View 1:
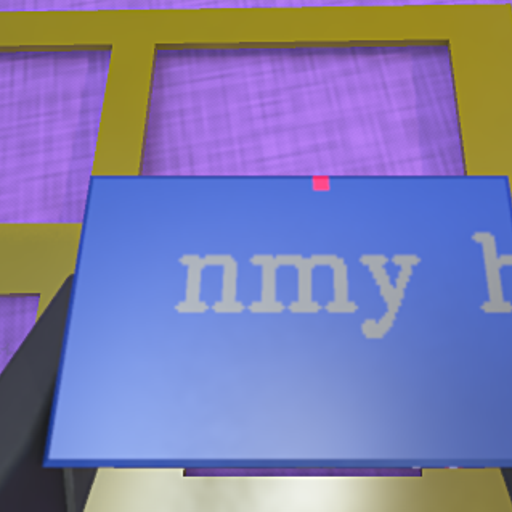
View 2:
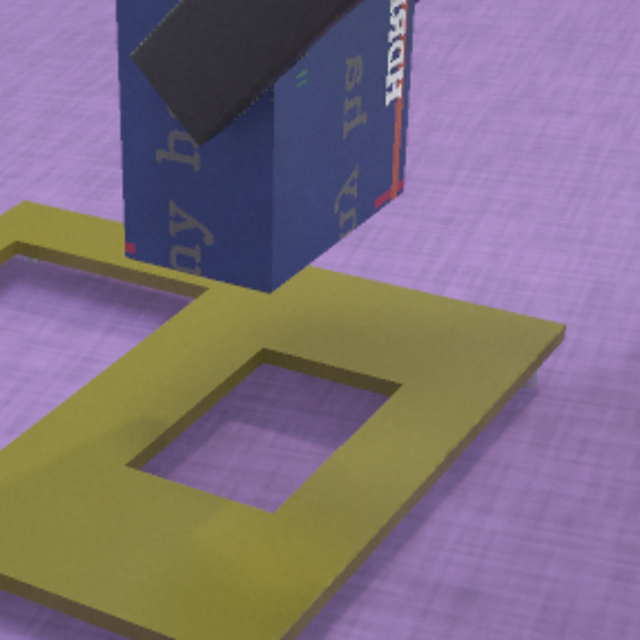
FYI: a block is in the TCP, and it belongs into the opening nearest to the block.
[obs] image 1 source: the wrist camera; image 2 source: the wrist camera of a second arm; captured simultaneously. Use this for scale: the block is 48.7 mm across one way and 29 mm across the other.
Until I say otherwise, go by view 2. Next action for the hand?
It's lined up and straight, so slide it straight in.
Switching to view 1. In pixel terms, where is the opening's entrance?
[302, 393]
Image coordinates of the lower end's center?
[299, 372]
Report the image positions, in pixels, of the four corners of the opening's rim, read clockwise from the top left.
[194, 319], [410, 318], [422, 476], [182, 476]
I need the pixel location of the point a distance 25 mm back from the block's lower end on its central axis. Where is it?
[299, 351]
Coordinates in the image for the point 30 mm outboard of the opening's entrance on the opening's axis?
[298, 377]
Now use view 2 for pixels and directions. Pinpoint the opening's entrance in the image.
[267, 423]
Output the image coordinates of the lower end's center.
[268, 226]
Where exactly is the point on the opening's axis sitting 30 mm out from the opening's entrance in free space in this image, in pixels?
[266, 283]
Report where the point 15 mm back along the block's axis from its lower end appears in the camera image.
[269, 146]
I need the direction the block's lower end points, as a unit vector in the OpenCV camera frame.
[0.04, 0.84, 0.54]
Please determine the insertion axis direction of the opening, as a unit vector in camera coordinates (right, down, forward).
[0.07, 0.83, 0.55]
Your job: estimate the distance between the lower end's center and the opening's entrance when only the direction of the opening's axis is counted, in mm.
41.2
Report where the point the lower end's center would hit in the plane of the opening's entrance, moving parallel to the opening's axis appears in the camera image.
[270, 423]
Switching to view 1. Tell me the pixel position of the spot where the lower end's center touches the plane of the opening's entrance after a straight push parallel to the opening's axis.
[304, 395]
